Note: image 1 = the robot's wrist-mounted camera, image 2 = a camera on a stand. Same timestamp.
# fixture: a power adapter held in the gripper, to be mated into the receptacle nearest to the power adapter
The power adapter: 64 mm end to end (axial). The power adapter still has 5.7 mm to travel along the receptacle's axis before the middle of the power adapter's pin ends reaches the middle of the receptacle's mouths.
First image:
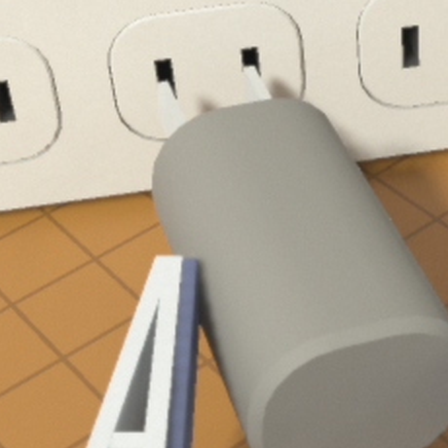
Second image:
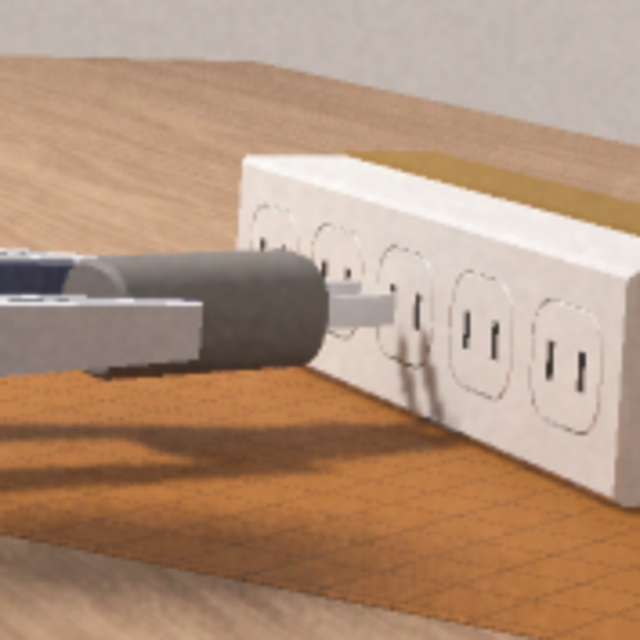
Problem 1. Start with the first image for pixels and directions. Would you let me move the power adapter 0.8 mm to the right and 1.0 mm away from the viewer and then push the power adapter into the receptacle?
Not yet. Tilt the power adapter's rear end 11° to the left, pivoting on its tip. Turn it 4° anticlockwise, as seen from its rear end. Then make that move, and guide it straight in.
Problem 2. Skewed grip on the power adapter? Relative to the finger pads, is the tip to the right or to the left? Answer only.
Left
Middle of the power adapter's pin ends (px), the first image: [205, 91]
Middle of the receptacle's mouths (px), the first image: [208, 74]
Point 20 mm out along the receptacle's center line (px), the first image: [220, 156]
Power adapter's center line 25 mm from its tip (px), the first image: [257, 193]
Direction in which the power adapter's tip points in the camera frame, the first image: [-0.31, -0.52, 0.80]
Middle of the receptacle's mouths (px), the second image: [404, 307]
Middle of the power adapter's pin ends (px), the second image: [376, 302]
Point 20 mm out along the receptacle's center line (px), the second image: [311, 309]
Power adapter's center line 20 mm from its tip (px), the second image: [291, 307]
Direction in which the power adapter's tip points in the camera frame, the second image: [0.73, 0.05, 0.68]
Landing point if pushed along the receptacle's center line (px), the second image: [403, 301]
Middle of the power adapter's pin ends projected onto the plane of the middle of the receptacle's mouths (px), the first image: [202, 69]
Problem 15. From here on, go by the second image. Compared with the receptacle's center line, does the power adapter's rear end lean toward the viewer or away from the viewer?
Toward
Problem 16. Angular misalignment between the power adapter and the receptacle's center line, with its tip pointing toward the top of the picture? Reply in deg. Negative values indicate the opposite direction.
2
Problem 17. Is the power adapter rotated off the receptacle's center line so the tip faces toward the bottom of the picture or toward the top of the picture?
Up
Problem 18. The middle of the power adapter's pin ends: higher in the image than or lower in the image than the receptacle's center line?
Higher
